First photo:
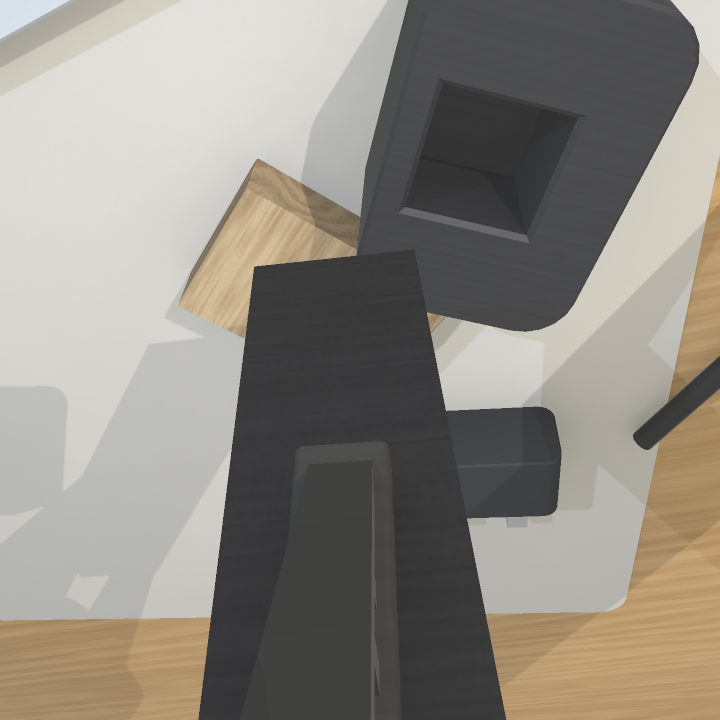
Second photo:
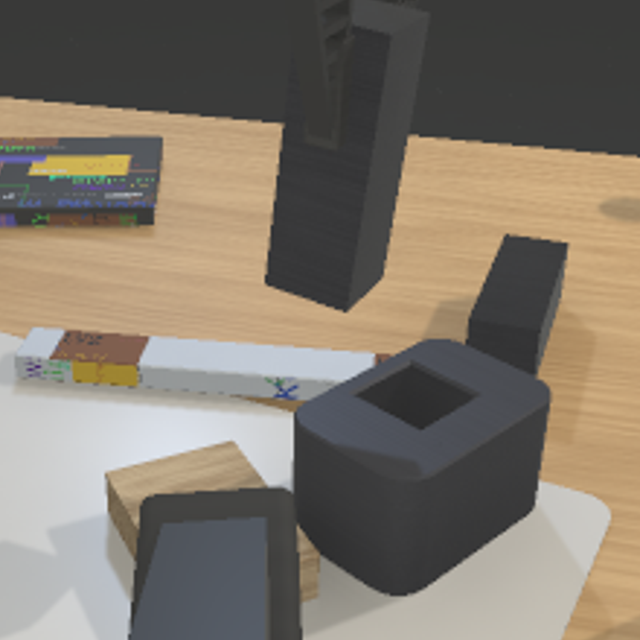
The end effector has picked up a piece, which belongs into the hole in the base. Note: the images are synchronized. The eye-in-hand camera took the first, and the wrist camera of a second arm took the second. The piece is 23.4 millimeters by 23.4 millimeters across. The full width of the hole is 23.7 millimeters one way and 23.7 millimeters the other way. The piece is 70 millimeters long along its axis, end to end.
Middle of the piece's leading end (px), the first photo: (343, 322)
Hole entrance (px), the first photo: (487, 167)
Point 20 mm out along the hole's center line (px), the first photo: (497, 227)
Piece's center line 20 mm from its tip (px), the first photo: (346, 411)
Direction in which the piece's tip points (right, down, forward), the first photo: [-0.04, -0.63, 0.78]
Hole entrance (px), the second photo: (415, 393)
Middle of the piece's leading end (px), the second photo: (324, 281)
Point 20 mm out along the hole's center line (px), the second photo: (420, 328)
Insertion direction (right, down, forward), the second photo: [0.00, 0.85, 0.52]
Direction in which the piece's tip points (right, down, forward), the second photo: [-0.10, 0.84, 0.54]
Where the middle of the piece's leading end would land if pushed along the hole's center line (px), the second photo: (321, 385)
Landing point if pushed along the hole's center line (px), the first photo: (354, 216)
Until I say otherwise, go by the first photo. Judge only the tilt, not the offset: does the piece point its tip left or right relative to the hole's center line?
Left
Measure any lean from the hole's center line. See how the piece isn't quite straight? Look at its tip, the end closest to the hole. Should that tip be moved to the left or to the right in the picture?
Right
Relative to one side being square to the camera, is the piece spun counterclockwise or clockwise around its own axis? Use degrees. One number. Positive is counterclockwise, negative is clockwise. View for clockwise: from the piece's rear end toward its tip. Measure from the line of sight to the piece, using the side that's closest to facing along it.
4.3
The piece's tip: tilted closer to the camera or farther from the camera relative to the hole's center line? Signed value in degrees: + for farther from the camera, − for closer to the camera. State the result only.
1.9
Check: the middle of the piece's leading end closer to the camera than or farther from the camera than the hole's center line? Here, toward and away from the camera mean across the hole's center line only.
Farther
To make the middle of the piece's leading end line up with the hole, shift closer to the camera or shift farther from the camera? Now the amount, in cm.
Closer, 0.91 cm
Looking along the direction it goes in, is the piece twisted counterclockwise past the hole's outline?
Yes.
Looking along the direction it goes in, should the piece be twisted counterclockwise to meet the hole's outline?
No.
